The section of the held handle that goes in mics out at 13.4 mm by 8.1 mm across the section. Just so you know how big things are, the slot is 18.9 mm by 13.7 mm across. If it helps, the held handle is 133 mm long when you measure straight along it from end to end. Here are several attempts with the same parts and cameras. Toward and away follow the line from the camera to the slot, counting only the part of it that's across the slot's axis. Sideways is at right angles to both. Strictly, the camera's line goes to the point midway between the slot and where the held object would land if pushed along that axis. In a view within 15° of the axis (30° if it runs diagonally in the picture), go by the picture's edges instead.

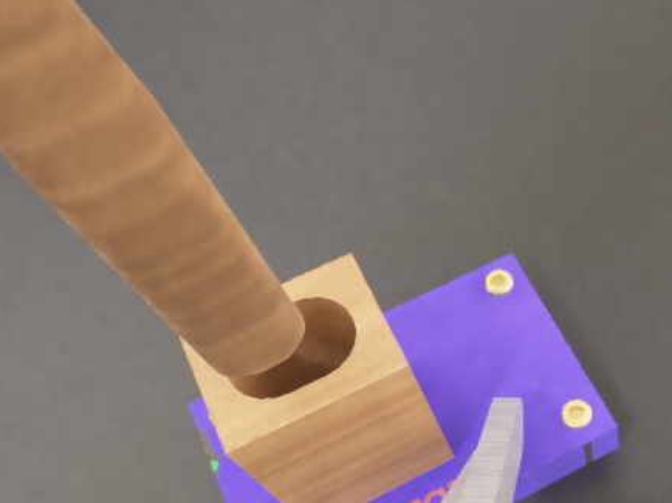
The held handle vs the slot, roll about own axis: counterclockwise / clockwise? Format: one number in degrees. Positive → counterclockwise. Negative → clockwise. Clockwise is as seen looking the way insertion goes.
3.6
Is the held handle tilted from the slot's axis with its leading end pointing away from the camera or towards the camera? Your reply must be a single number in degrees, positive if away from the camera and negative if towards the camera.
2.0
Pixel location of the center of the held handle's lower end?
(267,352)

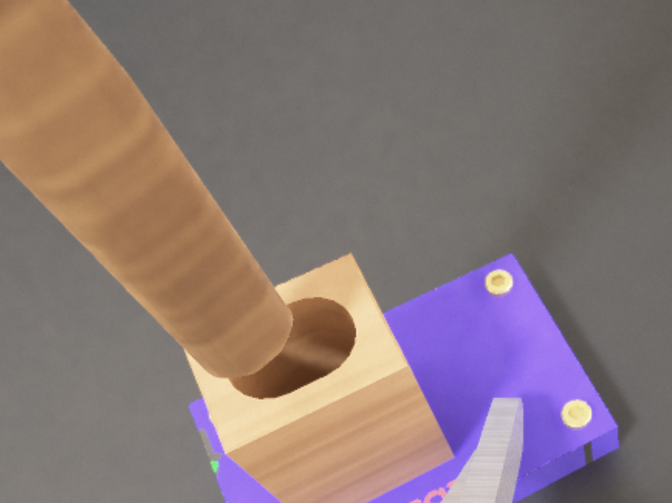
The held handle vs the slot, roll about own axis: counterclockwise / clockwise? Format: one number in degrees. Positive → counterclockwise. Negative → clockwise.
18.7
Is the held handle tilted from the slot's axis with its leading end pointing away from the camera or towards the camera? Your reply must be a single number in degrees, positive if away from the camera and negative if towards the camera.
0.0
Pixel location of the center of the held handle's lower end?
(258,351)

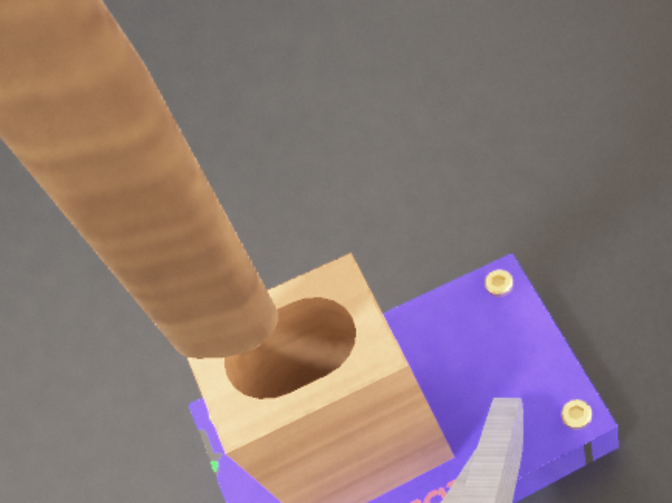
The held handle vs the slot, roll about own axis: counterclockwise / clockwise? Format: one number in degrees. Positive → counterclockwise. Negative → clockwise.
-10.0
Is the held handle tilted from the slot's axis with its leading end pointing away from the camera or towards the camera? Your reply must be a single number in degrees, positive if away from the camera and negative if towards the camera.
4.5
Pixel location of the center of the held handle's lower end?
(234,338)

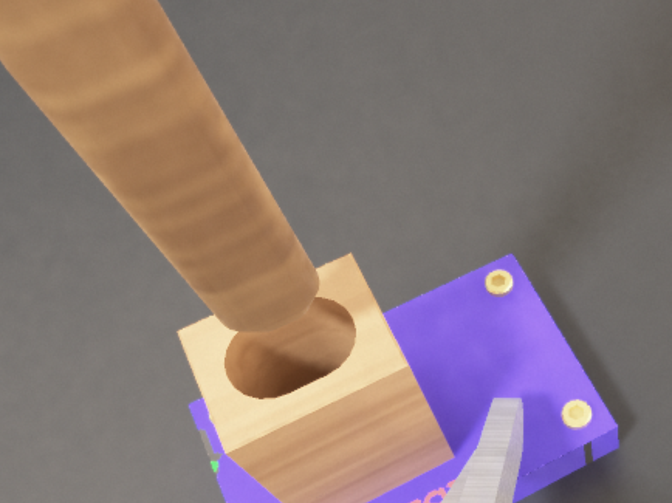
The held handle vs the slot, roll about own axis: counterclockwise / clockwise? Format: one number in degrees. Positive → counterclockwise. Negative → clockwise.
0.0
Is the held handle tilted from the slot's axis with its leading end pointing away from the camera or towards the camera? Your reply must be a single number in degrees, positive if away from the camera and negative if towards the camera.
-0.2
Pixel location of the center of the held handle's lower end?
(279,310)

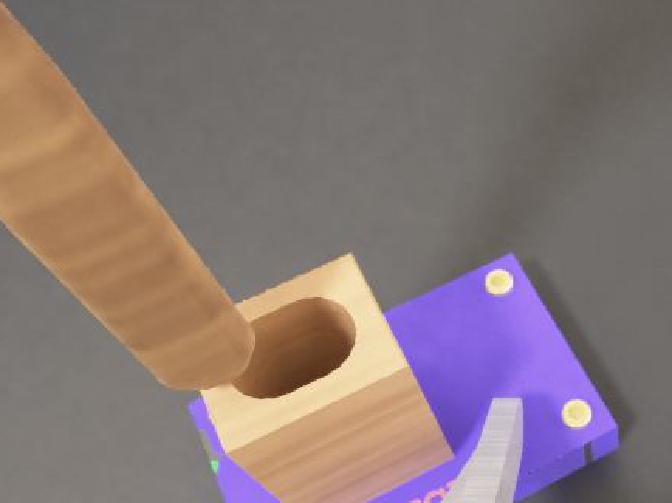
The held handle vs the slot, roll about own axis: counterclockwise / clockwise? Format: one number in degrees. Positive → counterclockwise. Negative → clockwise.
0.5
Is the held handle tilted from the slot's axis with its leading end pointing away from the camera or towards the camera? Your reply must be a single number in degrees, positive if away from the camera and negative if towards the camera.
-5.8
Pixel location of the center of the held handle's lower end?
(220,369)

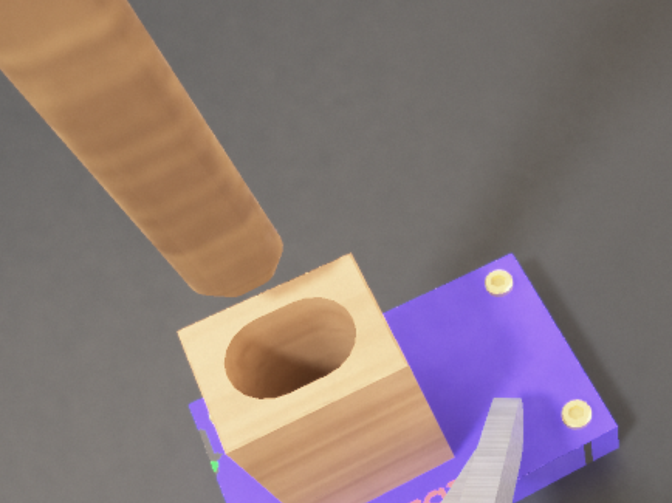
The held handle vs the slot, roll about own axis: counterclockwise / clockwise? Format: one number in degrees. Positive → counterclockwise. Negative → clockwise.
3.1
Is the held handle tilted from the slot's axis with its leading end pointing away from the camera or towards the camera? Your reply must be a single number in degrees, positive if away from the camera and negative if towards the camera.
-2.5
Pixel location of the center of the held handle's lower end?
(247,276)

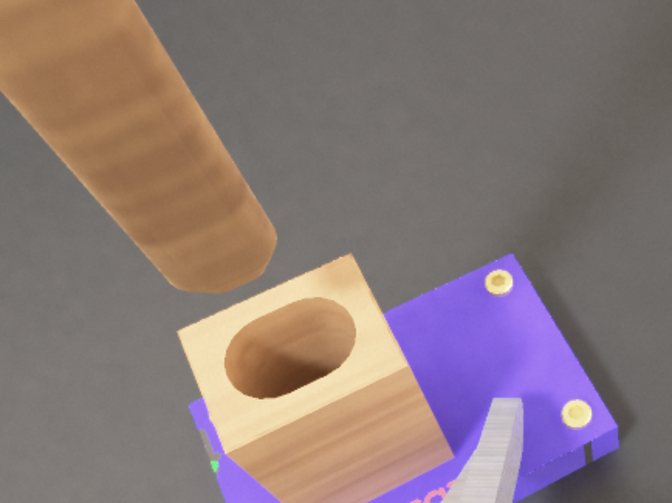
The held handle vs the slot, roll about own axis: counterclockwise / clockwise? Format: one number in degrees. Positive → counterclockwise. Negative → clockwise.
0.0
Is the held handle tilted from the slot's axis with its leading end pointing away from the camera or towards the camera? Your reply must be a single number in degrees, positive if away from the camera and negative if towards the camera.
0.0
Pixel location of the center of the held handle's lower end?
(234,270)
